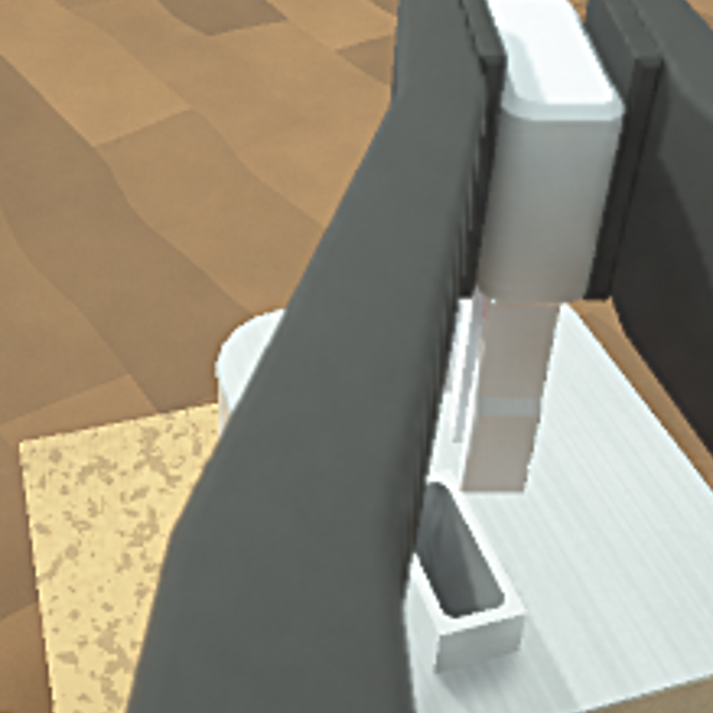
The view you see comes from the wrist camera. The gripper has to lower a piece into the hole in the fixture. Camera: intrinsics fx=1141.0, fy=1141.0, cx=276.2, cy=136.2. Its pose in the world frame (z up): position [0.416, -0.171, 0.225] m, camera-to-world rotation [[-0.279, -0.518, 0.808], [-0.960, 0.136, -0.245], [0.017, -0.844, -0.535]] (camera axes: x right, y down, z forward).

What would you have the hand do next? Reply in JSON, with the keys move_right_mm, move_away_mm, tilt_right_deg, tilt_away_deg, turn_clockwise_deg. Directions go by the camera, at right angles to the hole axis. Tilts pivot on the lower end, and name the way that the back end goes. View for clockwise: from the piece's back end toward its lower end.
{"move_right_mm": -1.9, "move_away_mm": 1.9, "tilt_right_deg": 0, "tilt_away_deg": 0, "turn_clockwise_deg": -16}
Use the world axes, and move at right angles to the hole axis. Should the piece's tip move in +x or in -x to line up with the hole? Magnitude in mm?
2.6 mm +x
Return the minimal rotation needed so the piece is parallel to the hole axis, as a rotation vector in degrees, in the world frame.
[0, 0, 0]
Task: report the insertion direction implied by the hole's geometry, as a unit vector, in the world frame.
[0.00, 0.00, -1.00]
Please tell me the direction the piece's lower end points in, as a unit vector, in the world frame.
[0.00, 0.00, -1.00]
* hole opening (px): (445, 545)
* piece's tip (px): (480, 434)
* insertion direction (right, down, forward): [-0.02, 0.84, 0.54]
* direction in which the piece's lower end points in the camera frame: [-0.02, 0.84, 0.54]
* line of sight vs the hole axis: 39°
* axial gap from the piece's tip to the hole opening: 20.5 mm
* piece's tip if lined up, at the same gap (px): (464, 417)
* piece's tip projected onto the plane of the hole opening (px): (460, 563)
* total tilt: 0°
